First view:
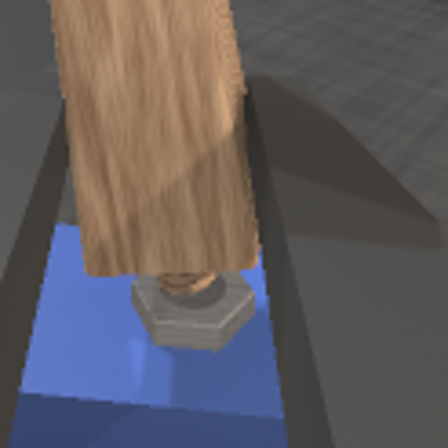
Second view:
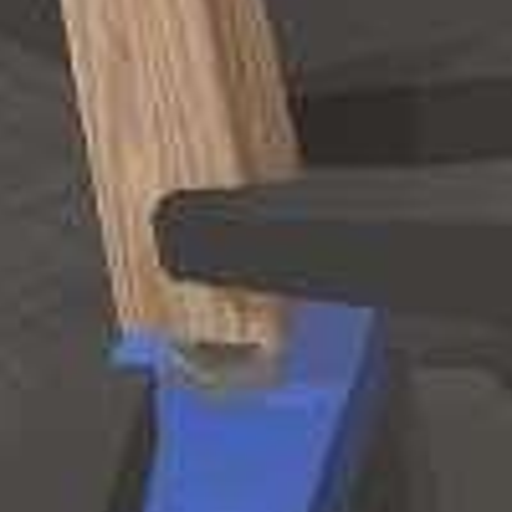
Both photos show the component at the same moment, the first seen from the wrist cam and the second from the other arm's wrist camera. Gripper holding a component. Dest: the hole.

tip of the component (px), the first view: [187, 276]
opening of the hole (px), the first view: [193, 285]
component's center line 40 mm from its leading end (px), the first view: [150, 45]
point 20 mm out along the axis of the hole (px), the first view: [195, 183]
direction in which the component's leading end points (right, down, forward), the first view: [0.14, 0.92, 0.37]
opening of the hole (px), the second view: [226, 340]
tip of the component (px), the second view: [231, 329]
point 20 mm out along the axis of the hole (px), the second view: [219, 233]
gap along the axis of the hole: 2.9 mm
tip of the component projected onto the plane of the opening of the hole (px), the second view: [232, 343]
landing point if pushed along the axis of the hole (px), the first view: [187, 290]

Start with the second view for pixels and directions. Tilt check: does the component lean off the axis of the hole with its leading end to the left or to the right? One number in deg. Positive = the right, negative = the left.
+6

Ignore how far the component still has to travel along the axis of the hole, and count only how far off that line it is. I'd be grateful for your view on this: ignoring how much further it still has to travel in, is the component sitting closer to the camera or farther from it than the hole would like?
closer

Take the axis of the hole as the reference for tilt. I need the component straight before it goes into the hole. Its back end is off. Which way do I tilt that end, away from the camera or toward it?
Away from the camera.

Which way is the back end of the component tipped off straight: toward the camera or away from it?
The back end is tipped toward the camera.
